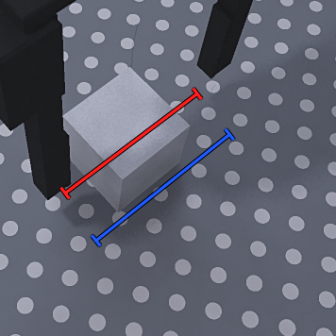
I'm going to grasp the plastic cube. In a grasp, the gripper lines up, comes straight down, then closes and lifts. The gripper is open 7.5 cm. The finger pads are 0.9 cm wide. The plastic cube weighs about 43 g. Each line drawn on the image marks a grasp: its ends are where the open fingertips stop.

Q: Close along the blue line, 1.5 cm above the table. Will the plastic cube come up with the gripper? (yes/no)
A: no
